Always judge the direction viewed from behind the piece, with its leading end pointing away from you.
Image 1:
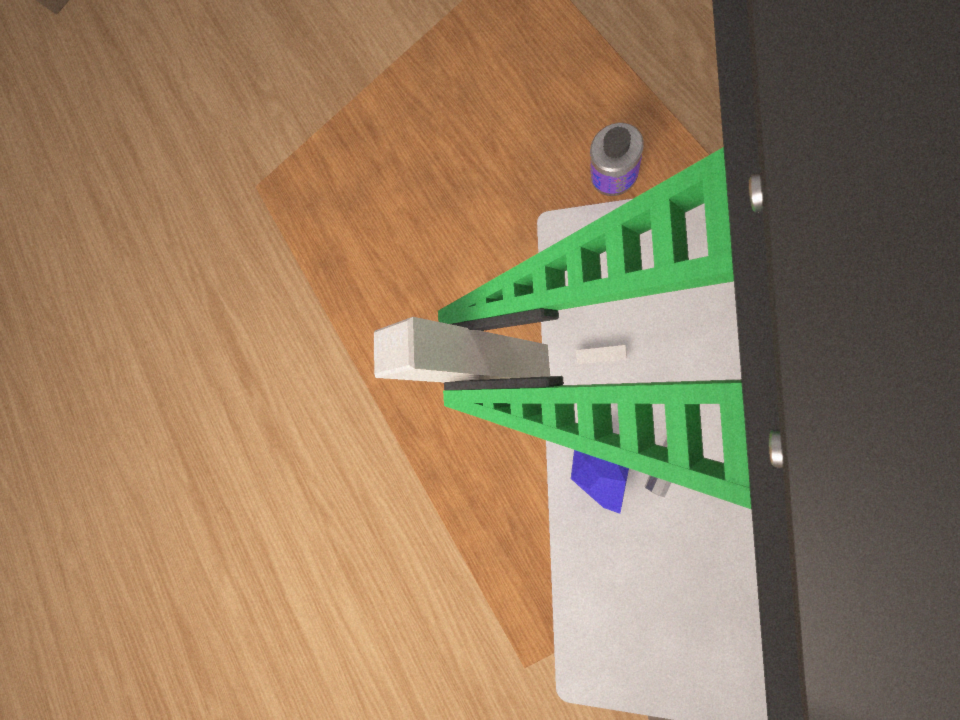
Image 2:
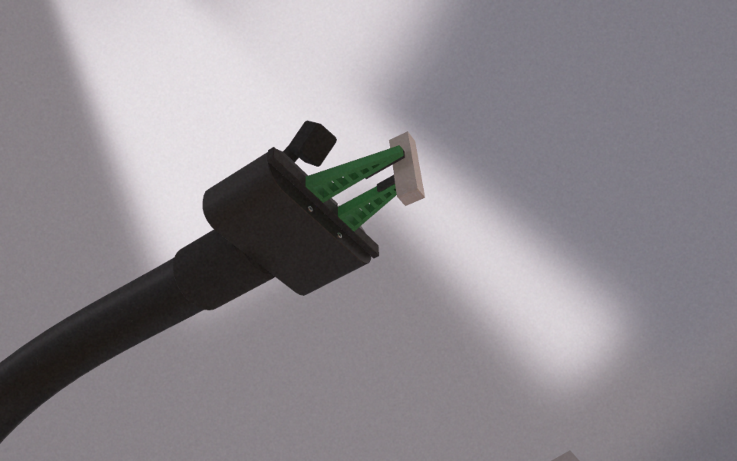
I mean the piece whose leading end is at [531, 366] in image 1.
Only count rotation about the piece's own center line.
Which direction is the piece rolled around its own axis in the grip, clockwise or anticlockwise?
anticlockwise
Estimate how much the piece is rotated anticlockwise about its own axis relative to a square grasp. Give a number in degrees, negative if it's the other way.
5.3
